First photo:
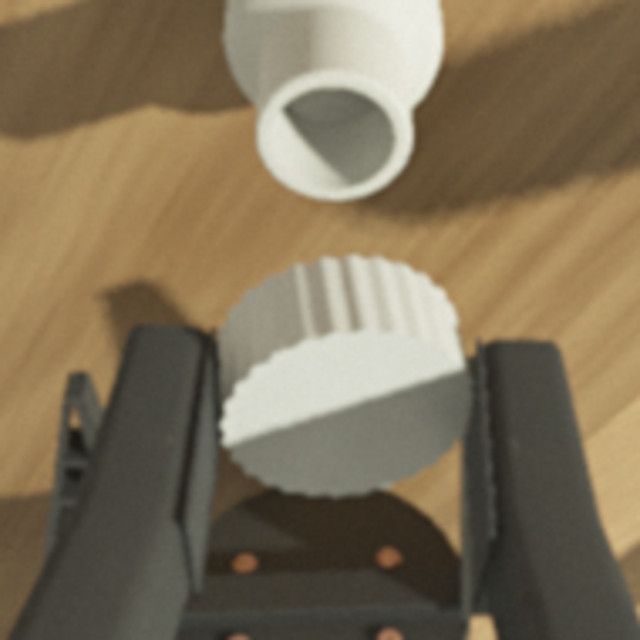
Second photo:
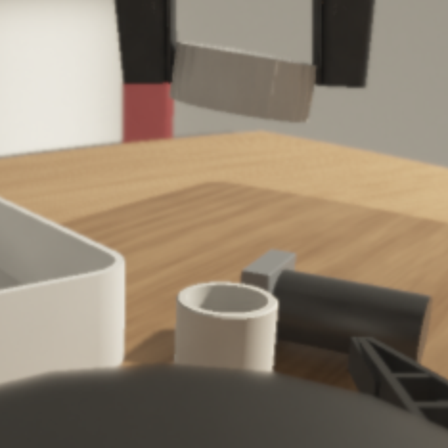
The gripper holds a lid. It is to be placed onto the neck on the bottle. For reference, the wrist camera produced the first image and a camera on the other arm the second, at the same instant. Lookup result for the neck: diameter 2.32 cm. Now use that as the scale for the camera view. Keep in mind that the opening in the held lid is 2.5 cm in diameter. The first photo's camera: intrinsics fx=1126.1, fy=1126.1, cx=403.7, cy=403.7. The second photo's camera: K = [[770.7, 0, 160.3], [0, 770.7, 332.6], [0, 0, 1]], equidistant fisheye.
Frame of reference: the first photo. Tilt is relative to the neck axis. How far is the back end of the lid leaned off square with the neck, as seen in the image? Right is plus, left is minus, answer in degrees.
7°
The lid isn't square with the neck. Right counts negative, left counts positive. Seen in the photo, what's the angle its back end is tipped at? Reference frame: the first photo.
-7°
